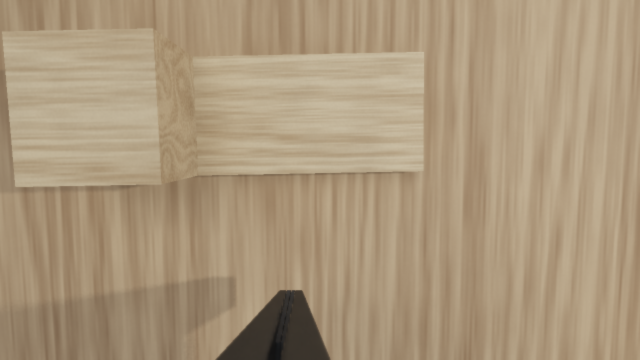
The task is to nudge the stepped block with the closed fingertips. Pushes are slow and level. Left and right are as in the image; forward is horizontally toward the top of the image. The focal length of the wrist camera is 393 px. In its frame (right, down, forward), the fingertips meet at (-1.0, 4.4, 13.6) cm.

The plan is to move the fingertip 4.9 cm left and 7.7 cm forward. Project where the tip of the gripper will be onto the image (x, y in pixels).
(141, 79)

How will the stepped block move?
It slides along with almost no turn.

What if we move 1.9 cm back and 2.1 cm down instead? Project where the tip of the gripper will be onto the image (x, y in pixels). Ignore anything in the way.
(295, 332)

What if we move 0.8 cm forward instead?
(291, 284)

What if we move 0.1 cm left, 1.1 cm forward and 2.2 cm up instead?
(282, 299)
